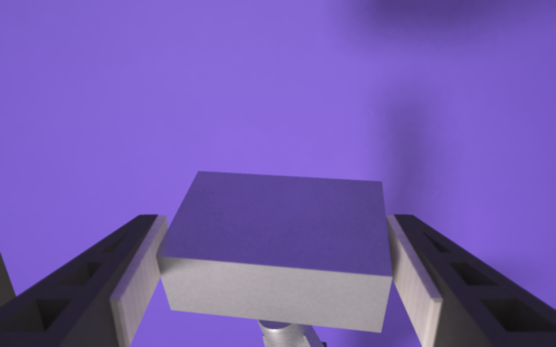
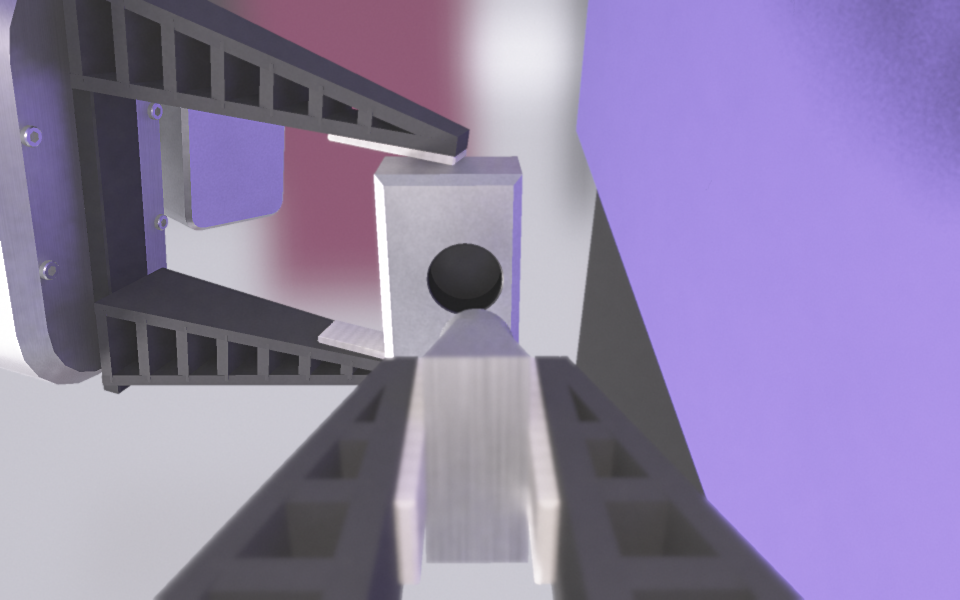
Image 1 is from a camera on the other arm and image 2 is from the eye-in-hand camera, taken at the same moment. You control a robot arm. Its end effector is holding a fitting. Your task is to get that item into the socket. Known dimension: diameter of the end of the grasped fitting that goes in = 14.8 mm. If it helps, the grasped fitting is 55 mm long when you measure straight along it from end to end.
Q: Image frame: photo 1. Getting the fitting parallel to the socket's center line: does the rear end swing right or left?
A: left
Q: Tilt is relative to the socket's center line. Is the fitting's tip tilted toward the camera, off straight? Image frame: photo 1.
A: No.
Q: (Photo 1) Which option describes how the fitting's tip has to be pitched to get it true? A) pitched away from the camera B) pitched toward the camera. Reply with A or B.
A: B
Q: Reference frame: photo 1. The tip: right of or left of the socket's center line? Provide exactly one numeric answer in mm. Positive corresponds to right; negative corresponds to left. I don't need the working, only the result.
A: -3.6
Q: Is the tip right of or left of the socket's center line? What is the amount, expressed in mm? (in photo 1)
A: left, 3.6 mm
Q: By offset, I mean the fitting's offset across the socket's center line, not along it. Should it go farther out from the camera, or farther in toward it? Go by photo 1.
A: Farther in toward the camera, 3.1 mm.
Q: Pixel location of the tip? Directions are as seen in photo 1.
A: (278, 310)
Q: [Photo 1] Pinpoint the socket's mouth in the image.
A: (288, 264)
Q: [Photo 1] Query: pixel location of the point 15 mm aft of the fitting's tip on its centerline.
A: (289, 337)
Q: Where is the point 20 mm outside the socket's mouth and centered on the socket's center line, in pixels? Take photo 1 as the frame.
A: (289, 308)
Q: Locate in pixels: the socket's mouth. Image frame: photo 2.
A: (465, 280)
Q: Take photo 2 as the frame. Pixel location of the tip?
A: (476, 345)
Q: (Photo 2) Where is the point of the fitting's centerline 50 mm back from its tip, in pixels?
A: (476, 445)
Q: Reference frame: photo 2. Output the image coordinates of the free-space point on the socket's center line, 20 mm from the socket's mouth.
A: (463, 316)
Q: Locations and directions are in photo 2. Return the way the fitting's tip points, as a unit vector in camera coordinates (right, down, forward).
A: [0.00, -0.19, 0.98]
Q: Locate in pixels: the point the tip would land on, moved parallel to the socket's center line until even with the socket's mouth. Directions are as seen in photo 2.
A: (476, 296)
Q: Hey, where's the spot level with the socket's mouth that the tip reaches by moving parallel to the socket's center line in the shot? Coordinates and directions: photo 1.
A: (275, 257)
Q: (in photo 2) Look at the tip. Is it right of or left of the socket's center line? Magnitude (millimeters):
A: right, 2.5 mm
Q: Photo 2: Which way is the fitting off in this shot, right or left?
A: It's off to the right.
